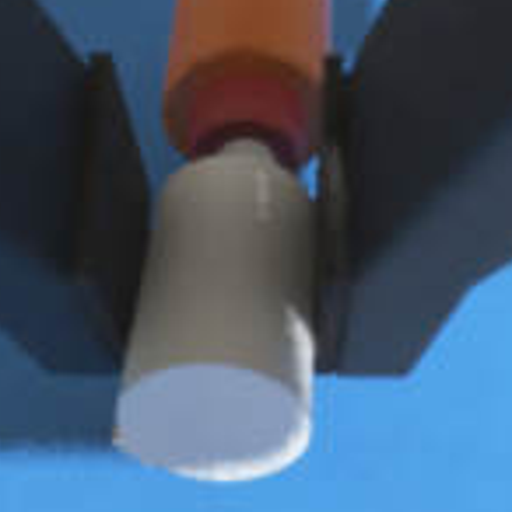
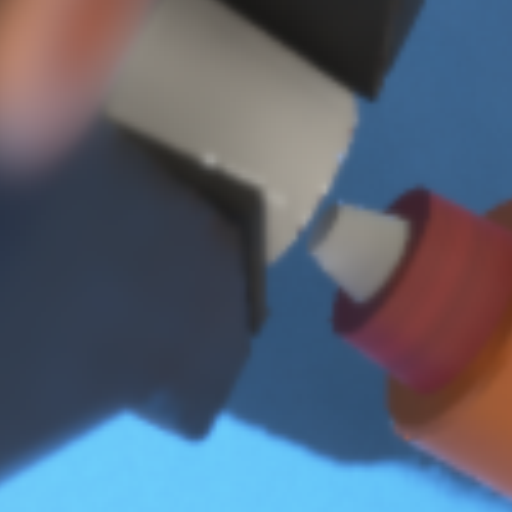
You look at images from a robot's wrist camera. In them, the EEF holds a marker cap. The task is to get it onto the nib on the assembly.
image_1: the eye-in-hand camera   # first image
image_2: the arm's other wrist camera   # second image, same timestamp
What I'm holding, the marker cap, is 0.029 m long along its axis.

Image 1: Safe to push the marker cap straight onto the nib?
Not yet. Shift the marker cap 0.6 mm to the right. Then push it straight on.

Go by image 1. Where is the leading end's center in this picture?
(237, 215)

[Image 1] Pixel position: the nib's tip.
(243, 192)

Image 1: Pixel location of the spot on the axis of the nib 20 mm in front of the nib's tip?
(235, 330)

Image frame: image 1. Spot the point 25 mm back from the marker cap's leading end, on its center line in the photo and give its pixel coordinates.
(217, 395)

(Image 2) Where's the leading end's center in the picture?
(284, 194)

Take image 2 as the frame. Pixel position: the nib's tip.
(323, 226)

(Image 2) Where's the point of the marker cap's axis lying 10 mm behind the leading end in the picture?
(171, 119)

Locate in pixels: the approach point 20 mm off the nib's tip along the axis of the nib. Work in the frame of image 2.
(87, 84)

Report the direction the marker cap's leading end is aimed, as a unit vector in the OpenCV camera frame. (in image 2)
[0.80, 0.54, 0.27]

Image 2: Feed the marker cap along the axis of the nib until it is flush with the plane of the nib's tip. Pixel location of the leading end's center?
(327, 219)

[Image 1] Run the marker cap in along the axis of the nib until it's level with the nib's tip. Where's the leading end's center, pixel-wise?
(238, 192)

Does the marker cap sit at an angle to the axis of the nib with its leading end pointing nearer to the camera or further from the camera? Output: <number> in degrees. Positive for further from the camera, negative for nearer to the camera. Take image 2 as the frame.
+1

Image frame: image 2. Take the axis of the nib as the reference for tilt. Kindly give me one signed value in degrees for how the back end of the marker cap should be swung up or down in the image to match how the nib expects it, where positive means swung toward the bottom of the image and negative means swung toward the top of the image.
+2°
